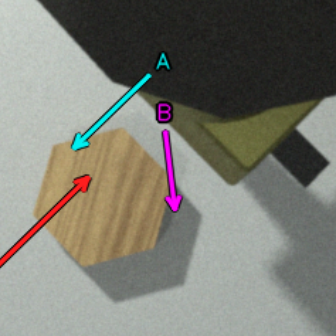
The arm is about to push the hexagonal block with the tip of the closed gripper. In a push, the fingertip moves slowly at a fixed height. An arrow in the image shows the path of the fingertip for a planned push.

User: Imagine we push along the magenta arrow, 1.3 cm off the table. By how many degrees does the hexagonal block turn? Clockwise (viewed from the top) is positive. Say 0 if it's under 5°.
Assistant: 24
